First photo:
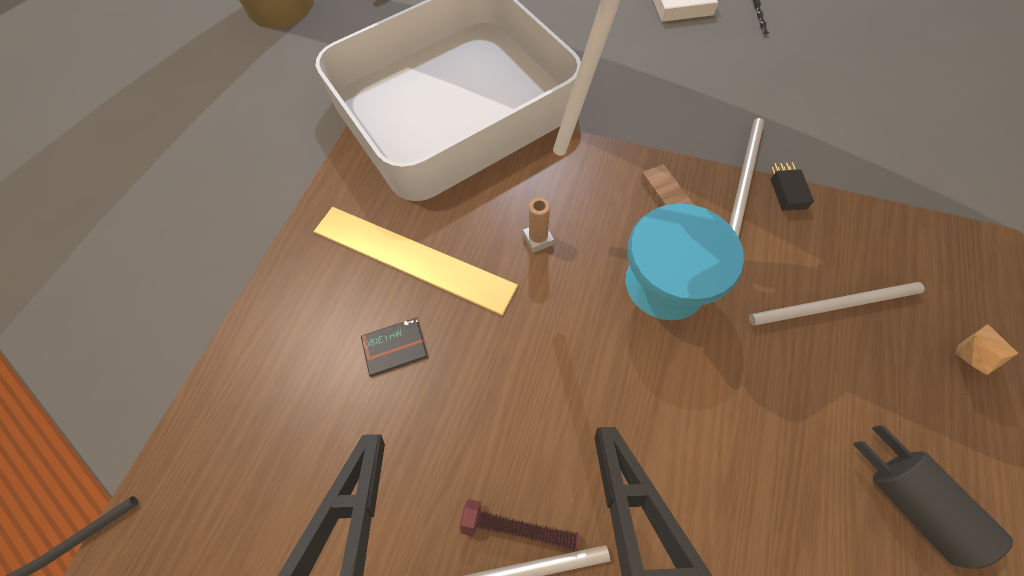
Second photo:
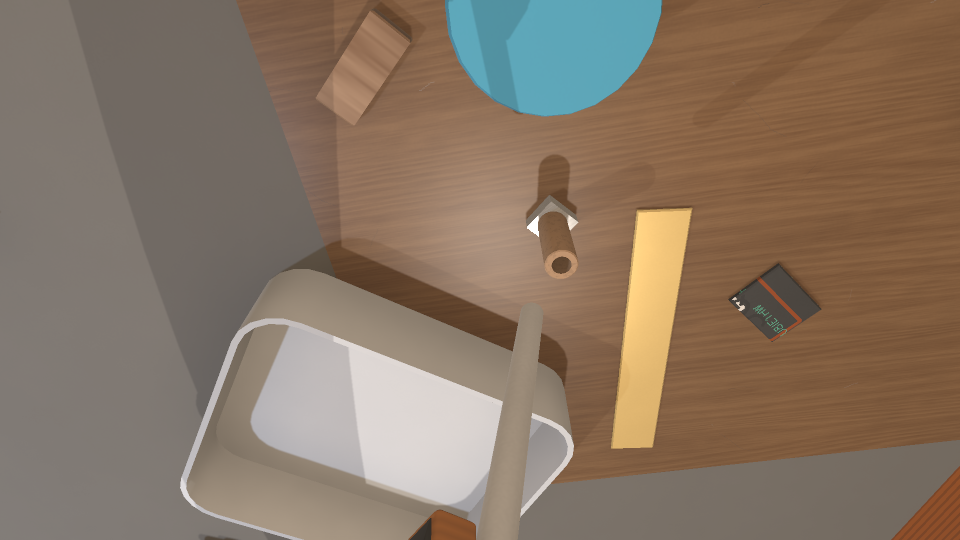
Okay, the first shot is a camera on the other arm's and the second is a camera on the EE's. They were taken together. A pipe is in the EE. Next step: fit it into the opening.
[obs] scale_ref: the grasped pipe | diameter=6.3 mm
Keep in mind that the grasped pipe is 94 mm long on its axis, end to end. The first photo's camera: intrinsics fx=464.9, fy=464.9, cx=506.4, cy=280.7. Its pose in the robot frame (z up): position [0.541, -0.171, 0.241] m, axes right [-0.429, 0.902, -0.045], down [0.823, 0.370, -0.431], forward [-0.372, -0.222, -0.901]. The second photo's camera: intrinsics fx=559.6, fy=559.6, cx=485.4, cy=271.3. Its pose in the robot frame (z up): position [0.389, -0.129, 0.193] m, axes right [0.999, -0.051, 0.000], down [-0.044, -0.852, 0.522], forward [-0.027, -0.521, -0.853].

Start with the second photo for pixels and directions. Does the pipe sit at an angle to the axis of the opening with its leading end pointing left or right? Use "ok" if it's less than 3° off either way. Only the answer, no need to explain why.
Right

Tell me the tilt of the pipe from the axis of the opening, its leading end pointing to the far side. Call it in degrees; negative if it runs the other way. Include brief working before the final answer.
Leading end at (531, 312)
50 mm back along its center line: (513, 430)
If it were straight, that would be at (549, 459)
The difference has a component of 29.3 px to the near side
At about 3.53 px/mm, that's 29.3 / 3.53 = 8.3 mm
Its tail end leans asin(8.3 / 50) = 10° that way, so its leading end points to the far side
Answer: 10

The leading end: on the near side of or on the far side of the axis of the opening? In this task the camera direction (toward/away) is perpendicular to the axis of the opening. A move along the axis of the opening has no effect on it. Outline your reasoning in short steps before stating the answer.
The second photo: leading end at (531, 312), opening at (561, 265)
The first photo: leading end at (559, 150), opening at (539, 205)
Let g be the gap along the axis, d the offset away from the second photo's camera, and s the offset to the right in the second photo
s ≈ -11.1 mm
In the second photo it looks 11.0 mm out along the axis: 0.52 g + 0.85 d + 0.05 s = 11.0
In the first photo it looks 8.7 mm across the axis (right is positive): -0.97 d - 0.24 s = 8.7
Solving: g = 32.4 mm, d = -6.2 mm
Answer: Near side
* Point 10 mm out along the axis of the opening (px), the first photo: (539, 194)
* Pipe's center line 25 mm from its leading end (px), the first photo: (573, 108)
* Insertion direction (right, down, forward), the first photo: [0.05, 0.43, 0.90]
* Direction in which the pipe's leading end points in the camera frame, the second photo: [0.15, -0.39, 0.91]
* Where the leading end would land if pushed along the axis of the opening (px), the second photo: (525, 254)
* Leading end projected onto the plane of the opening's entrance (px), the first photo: (556, 191)
